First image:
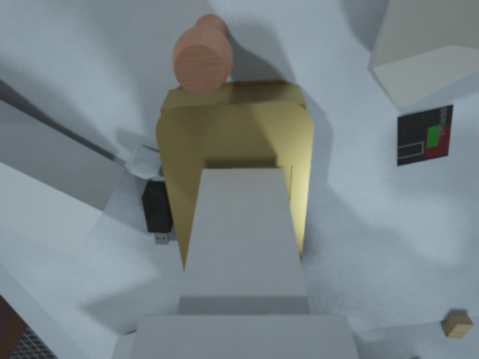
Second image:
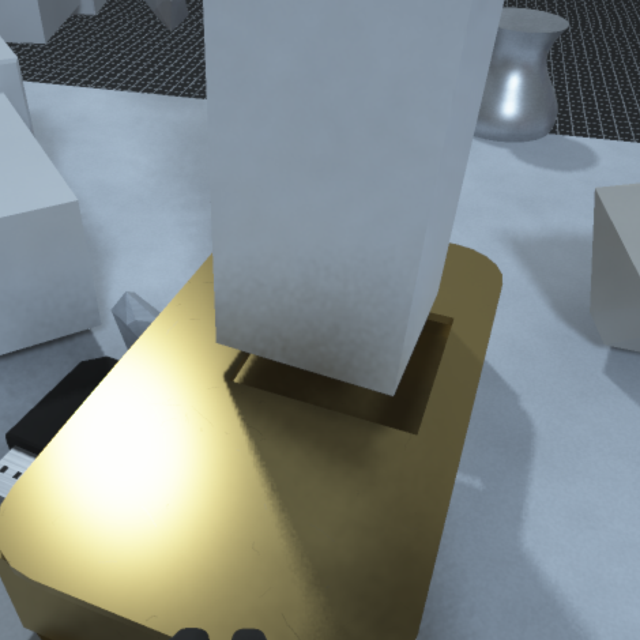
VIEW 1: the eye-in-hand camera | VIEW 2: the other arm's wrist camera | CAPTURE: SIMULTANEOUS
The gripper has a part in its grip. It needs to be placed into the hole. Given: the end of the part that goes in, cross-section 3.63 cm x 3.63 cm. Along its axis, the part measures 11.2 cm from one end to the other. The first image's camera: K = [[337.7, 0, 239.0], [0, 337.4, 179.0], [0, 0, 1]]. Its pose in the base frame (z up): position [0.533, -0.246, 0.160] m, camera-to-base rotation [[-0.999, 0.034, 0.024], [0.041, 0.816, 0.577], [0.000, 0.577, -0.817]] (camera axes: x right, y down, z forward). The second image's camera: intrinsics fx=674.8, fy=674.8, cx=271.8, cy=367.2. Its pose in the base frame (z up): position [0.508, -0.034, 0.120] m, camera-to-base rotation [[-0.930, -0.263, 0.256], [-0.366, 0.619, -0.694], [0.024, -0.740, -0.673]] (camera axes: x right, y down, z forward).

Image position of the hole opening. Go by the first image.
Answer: (252, 198)
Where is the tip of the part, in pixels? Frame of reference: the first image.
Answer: (242, 200)
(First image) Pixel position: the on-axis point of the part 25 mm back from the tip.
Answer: (243, 237)
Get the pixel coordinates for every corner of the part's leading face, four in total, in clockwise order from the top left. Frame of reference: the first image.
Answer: (202, 169), (283, 168), (278, 228), (207, 228)
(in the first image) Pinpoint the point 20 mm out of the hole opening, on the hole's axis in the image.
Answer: (253, 226)
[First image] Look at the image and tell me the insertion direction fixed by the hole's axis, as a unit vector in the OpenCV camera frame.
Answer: [0.00, -0.58, 0.82]
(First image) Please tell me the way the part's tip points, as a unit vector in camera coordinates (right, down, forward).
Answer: [0.01, -0.56, 0.83]
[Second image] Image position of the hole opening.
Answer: (348, 347)
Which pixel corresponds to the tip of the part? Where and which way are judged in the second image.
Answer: (332, 316)
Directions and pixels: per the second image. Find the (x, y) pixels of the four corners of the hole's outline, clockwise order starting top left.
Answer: (294, 279), (454, 318), (417, 435), (228, 380)
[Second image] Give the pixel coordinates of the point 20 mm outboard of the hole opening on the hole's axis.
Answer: (358, 267)
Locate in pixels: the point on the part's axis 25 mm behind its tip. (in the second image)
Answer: (344, 208)
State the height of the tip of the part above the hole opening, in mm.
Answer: 4.7
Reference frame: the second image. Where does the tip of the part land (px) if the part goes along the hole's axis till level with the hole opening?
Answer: (331, 334)
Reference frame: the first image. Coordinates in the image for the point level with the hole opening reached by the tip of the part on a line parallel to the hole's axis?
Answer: (242, 194)
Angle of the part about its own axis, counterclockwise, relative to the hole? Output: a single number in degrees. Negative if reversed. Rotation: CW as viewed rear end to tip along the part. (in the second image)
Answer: -2
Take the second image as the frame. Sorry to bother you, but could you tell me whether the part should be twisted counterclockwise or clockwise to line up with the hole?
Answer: Counterclockwise
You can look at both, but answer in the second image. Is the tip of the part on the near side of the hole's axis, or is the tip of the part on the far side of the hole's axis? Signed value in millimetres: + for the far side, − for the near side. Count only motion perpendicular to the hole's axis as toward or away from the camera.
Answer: 3.7
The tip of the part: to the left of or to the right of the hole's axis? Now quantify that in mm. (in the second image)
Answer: 3.9 mm left
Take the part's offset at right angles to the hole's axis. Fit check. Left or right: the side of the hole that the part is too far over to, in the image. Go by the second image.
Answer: Left
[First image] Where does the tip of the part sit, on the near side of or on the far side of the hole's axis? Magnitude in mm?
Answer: 2.8 mm to the near side
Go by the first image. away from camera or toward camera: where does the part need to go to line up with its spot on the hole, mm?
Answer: away from camera, 2.8 mm
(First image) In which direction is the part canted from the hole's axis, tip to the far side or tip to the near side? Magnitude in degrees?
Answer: 1° to the far side
